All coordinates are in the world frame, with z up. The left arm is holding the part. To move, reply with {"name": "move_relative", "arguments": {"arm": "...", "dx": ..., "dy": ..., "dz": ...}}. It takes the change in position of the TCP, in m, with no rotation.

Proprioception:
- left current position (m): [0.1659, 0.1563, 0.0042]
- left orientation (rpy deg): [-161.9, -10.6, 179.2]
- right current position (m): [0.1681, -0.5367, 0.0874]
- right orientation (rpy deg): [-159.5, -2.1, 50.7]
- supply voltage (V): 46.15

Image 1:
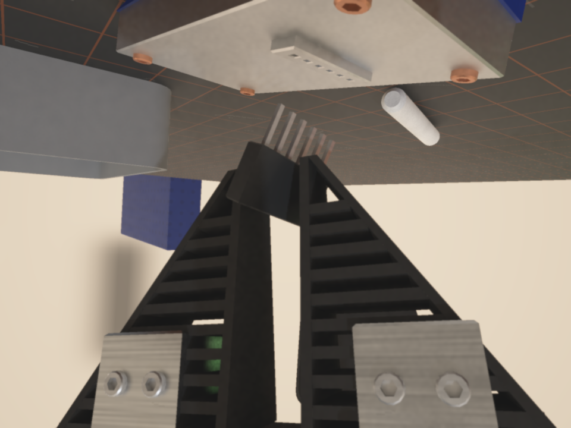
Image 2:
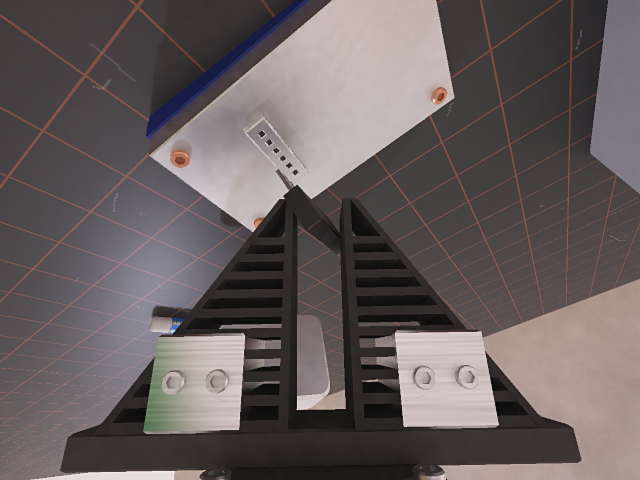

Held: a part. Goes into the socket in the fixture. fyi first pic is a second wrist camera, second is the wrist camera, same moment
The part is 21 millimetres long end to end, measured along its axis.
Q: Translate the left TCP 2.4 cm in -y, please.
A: {"name": "move_relative", "arguments": {"arm": "left", "dx": 0.0000, "dy": -0.0240, "dz": 0.0000}}
